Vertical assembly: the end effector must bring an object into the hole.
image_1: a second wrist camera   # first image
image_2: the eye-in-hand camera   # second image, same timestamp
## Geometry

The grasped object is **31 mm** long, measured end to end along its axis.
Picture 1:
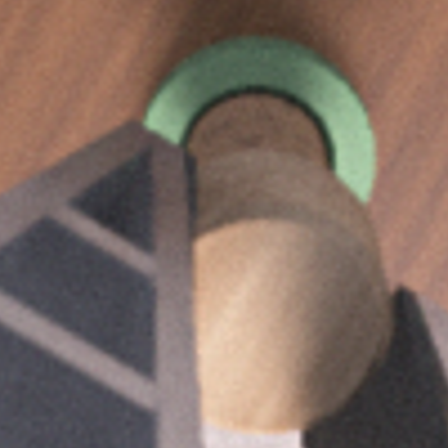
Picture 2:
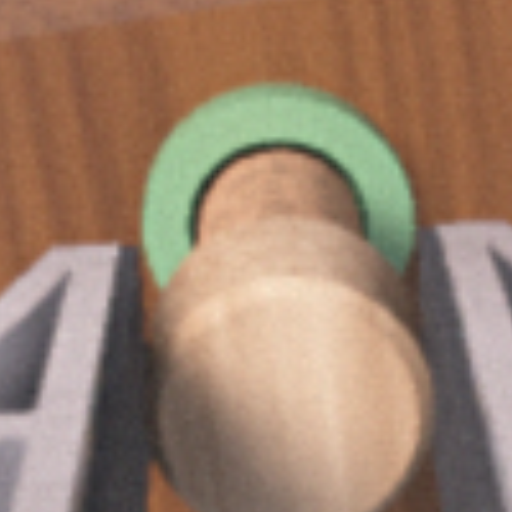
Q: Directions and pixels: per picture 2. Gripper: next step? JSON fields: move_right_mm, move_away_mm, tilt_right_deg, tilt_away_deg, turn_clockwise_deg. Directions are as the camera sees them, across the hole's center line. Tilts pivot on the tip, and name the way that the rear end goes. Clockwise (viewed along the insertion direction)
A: {"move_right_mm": -0.1, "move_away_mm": 0.0, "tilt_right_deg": 0, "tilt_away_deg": 0, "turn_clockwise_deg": 0}
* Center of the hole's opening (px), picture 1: (256, 161)
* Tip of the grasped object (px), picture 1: (255, 161)
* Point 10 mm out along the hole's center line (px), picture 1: (259, 207)
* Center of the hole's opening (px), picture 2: (278, 225)
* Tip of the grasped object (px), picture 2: (279, 226)
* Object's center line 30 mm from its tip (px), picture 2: (288, 412)
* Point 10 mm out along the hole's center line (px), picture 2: (280, 279)
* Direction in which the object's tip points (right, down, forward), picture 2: [0.00, -0.24, 0.97]
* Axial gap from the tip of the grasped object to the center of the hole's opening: 0.2 mm
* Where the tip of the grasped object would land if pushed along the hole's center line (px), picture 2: (279, 225)
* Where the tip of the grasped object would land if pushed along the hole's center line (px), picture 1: (255, 160)
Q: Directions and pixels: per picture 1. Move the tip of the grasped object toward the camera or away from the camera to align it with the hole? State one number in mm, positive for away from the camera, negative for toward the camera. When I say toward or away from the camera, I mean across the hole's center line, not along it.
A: 0.1
